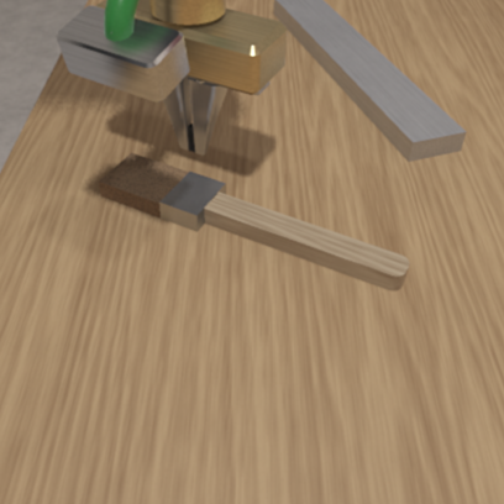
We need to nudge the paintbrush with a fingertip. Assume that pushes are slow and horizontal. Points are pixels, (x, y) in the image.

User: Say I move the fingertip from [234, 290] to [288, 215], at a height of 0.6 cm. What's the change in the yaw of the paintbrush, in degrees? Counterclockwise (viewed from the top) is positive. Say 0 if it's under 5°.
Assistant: 18
